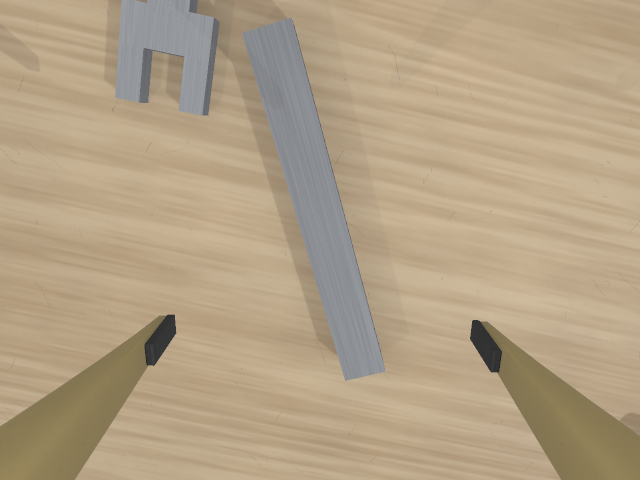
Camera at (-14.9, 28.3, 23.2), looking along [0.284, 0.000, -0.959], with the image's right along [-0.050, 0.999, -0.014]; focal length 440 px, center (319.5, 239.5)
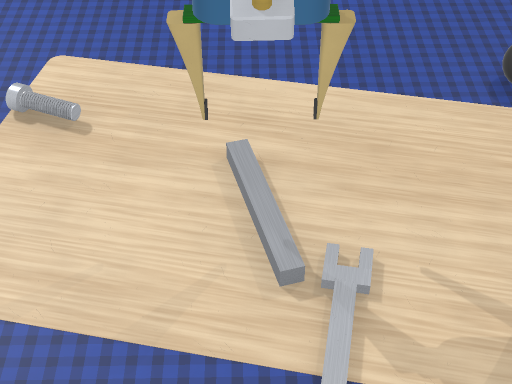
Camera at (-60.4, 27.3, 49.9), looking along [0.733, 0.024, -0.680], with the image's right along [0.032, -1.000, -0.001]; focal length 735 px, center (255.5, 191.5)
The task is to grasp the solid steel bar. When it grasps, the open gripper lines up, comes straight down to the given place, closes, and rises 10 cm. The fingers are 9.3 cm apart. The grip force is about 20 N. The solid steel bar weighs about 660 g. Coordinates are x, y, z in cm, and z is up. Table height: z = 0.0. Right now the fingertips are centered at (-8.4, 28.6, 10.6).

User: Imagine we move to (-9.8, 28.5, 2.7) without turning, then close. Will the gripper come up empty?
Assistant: Yes.

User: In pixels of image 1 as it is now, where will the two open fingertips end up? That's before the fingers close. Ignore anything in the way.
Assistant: (228, 220) and (421, 223)

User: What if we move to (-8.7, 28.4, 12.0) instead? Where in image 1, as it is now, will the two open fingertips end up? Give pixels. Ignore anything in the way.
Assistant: (155, 334) and (483, 340)

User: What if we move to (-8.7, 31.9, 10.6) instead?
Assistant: (280, 318) and (577, 324)

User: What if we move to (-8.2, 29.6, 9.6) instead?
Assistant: (216, 315) and (489, 321)

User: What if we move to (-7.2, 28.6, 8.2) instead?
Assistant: (198, 320) and (445, 324)

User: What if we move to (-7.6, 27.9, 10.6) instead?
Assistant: (158, 344) and (448, 350)

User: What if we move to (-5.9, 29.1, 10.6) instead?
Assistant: (195, 391) and (476, 397)

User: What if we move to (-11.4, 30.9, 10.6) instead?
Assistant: (251, 235) and (566, 240)

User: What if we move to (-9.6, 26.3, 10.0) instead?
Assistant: (112, 276) and (400, 281)
